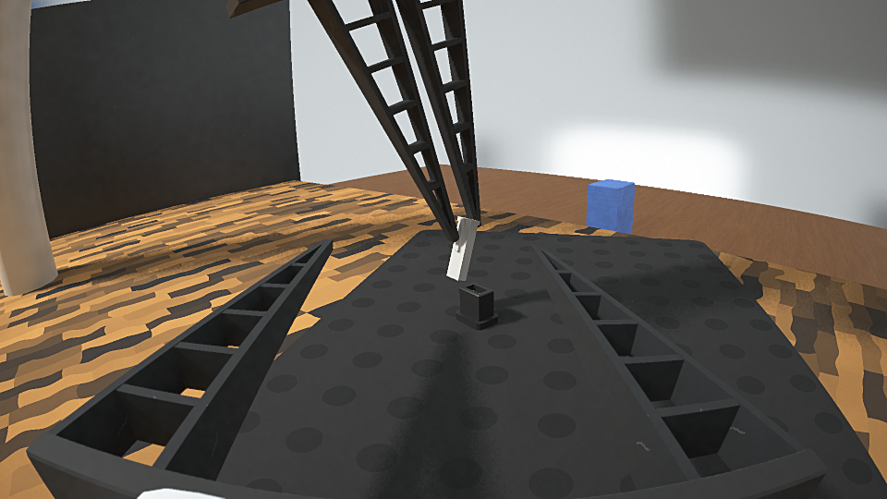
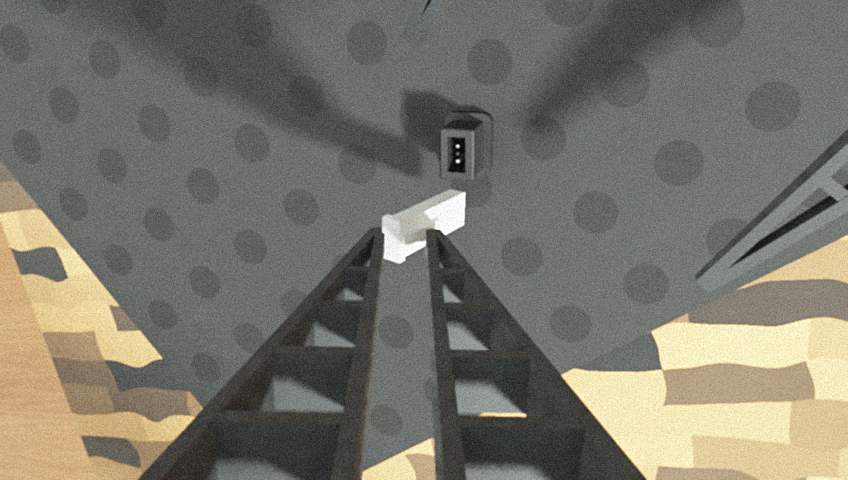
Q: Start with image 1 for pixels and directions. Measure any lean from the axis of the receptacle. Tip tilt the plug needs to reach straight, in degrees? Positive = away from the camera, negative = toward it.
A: +13.0°

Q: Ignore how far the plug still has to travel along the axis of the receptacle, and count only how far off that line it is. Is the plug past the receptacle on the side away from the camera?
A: Yes

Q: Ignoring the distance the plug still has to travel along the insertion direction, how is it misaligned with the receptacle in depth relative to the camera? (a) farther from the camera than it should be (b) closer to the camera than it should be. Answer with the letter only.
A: a

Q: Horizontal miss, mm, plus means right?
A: -9.2 mm

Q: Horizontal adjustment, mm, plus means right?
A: 9.2 mm

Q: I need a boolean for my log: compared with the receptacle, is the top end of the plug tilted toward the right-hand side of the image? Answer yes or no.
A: yes
